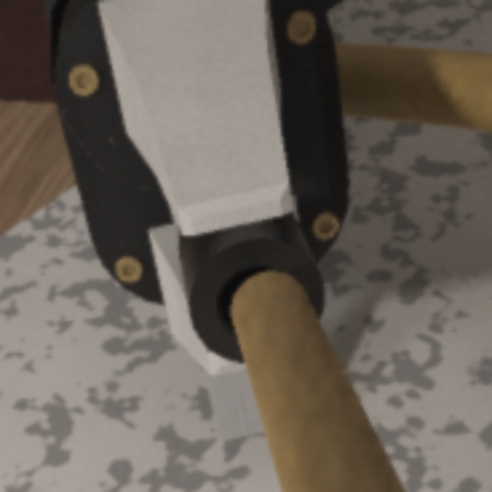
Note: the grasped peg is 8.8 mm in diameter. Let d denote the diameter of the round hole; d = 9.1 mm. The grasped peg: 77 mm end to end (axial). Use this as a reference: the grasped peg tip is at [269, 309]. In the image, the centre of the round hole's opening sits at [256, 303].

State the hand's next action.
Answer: Tilt the grasped peg's tail end 7 degrees to the far side, pivoting on its tip. Shift the grasped peg 1.2 mm left and 4.1 mm to the far side. Then guide it straight in.
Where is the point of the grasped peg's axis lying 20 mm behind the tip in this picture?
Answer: [294, 373]
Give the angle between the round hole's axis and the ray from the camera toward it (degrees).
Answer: 26
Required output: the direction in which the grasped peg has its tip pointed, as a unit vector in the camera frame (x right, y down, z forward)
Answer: [-0.01, -0.47, 0.88]
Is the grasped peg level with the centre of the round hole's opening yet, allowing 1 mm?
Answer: No
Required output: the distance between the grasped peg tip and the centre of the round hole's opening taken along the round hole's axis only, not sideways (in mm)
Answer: 10.7
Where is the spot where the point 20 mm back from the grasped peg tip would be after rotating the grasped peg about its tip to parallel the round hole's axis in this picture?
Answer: [297, 395]
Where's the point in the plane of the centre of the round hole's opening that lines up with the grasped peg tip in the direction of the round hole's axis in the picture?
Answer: [257, 271]
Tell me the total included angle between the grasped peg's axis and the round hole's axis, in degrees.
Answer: 7
